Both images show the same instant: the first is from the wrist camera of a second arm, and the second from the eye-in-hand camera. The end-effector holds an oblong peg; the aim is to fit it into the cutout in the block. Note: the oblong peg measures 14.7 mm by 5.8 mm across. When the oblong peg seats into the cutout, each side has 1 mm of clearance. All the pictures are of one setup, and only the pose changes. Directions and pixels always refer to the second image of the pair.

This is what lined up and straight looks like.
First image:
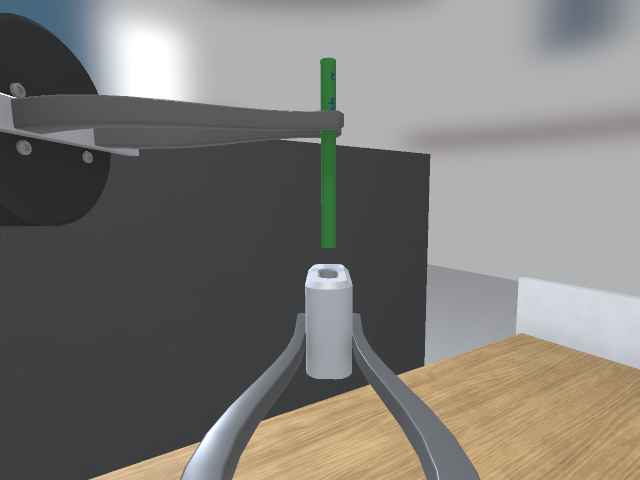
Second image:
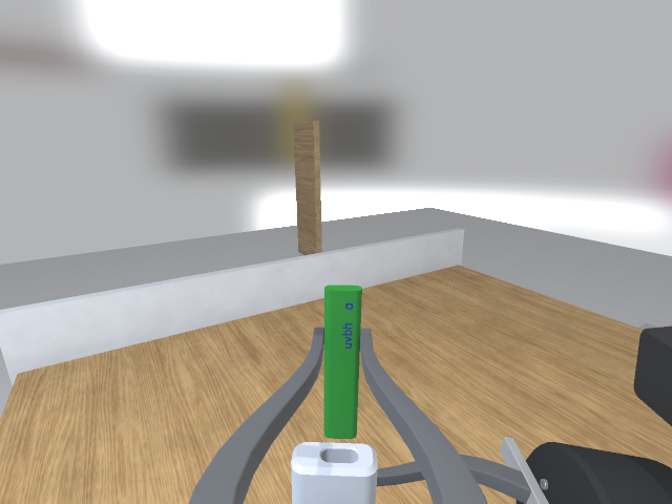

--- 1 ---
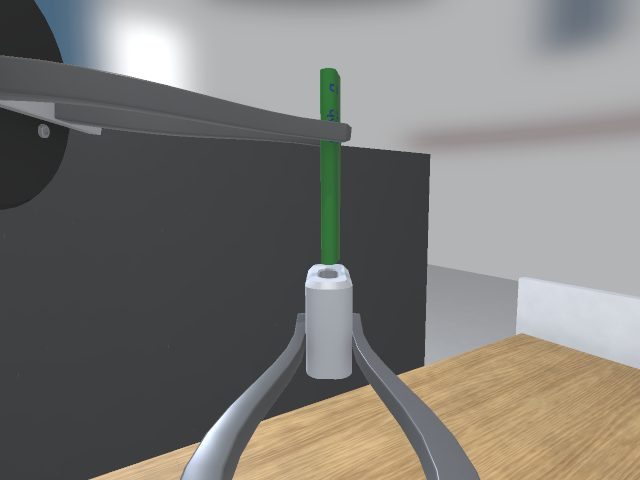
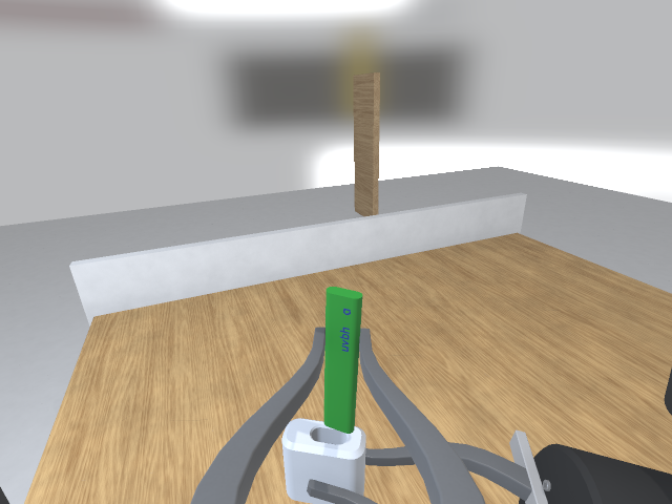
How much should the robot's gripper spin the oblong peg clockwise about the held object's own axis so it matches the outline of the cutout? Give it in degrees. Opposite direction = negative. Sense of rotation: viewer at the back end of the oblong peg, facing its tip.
-12

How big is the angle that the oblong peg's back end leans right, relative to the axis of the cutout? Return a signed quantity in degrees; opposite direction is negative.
2

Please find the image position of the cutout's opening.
[329, 434]
